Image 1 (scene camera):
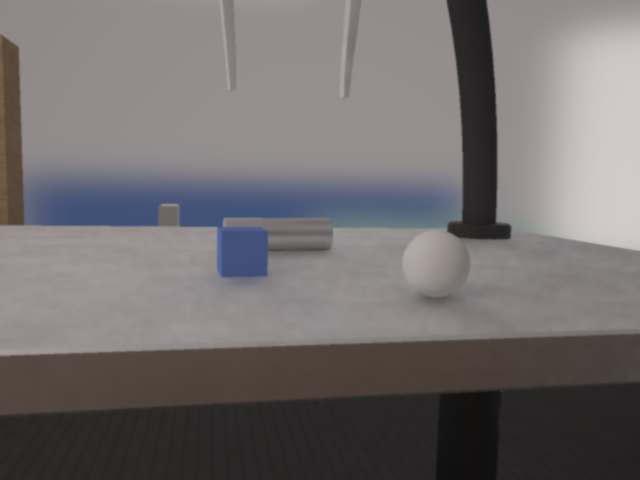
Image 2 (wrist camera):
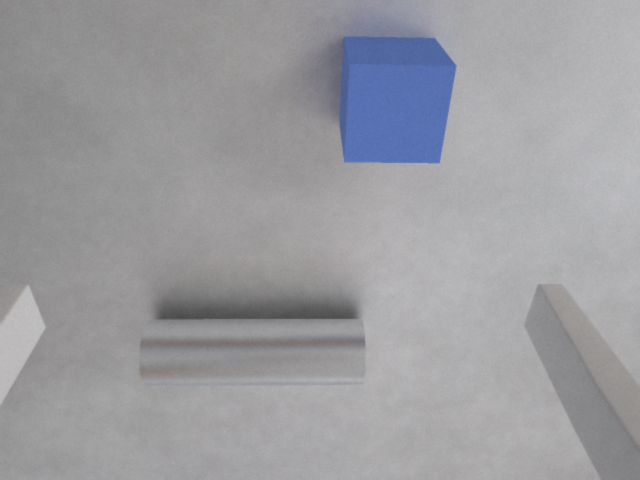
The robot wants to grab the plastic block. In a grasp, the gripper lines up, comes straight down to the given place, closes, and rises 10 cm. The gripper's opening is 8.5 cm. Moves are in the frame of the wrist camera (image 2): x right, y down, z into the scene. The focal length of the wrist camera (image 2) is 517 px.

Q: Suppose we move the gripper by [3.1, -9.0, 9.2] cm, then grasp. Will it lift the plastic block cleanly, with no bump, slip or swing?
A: No

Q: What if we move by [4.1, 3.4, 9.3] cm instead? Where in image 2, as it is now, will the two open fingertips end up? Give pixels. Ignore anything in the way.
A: [299, 369] and [539, 368]

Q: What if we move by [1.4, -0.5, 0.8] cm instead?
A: [134, 275] and [587, 274]

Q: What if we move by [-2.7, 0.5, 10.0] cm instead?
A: [113, 283] and [346, 283]
